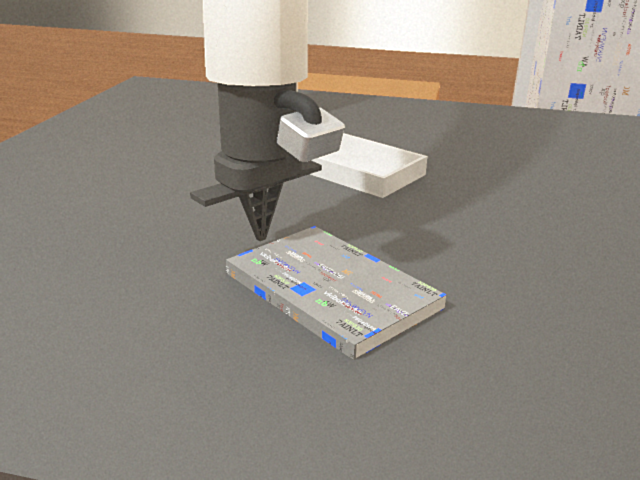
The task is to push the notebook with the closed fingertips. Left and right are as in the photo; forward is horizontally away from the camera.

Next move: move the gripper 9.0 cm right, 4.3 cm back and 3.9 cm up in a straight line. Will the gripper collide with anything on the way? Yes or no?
No
